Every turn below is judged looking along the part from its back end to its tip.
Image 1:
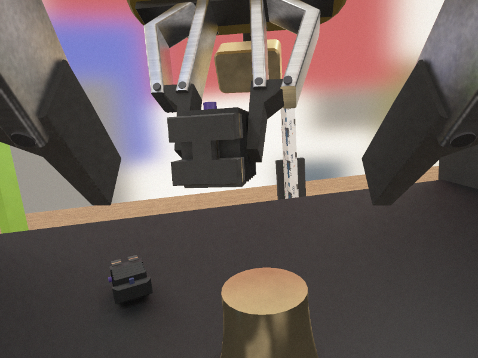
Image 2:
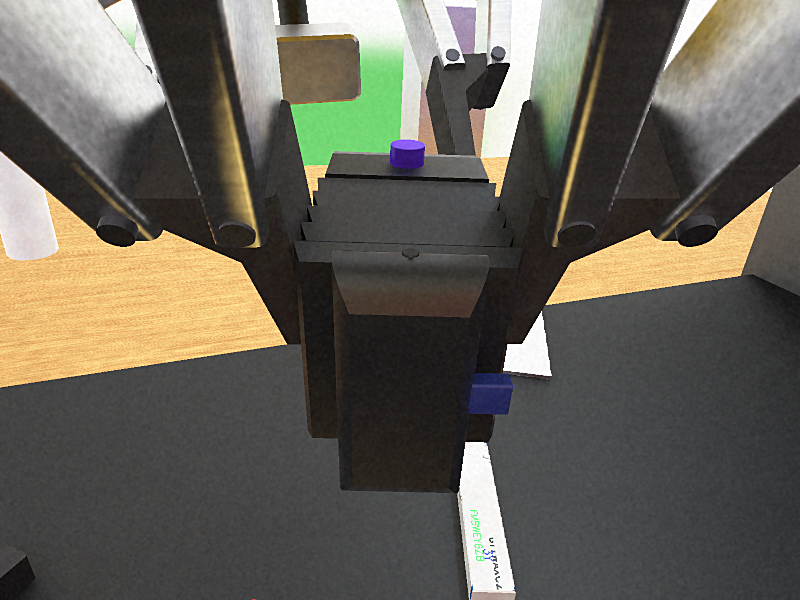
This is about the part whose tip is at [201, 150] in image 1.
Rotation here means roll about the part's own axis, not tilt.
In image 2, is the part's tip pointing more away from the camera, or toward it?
away

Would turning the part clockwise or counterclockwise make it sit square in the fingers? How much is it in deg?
counterclockwise, 2 degrees
